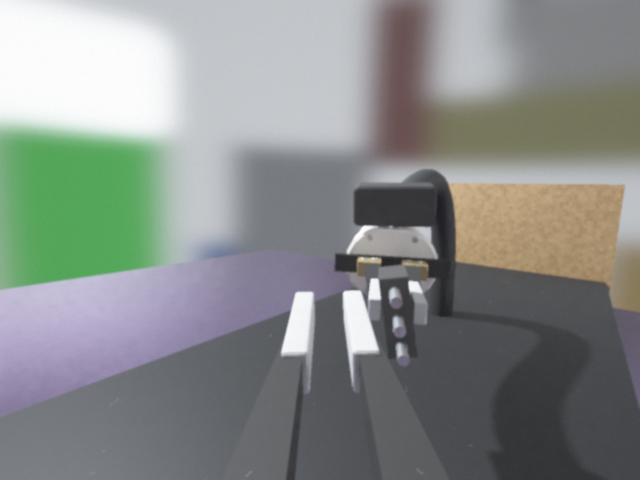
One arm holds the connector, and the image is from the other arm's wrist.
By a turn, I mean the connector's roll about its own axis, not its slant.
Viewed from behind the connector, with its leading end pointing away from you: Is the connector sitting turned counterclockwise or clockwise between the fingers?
Clockwise
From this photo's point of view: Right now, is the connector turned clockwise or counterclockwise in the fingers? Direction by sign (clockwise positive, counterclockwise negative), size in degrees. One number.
-10
